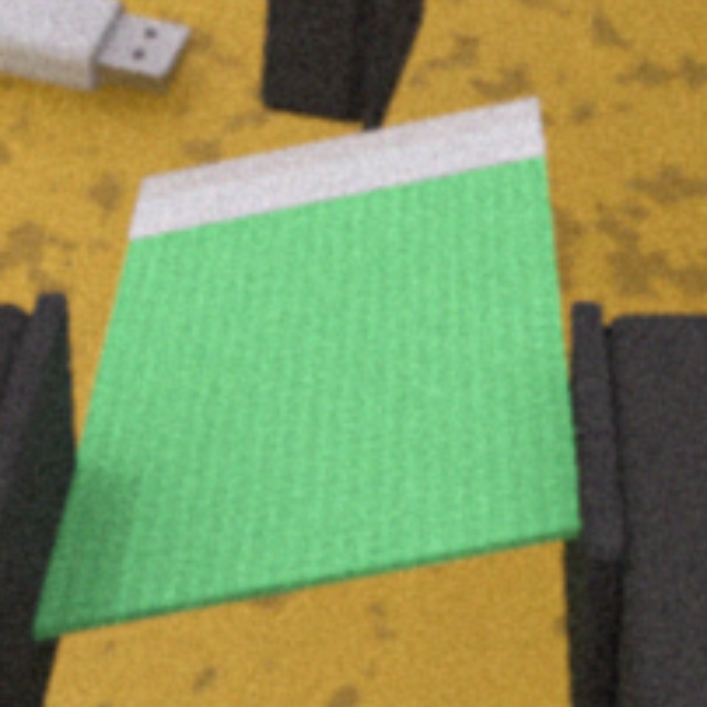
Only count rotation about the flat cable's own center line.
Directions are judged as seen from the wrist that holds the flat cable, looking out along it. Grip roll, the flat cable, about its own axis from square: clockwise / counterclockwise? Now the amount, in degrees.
Counterclockwise, 13.1 degrees

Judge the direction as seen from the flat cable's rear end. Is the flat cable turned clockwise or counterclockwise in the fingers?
Counterclockwise

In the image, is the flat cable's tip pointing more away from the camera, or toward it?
Away

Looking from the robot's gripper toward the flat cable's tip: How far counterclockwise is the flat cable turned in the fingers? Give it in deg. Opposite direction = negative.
13.1

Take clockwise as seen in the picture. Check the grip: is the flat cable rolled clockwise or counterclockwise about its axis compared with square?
Counterclockwise
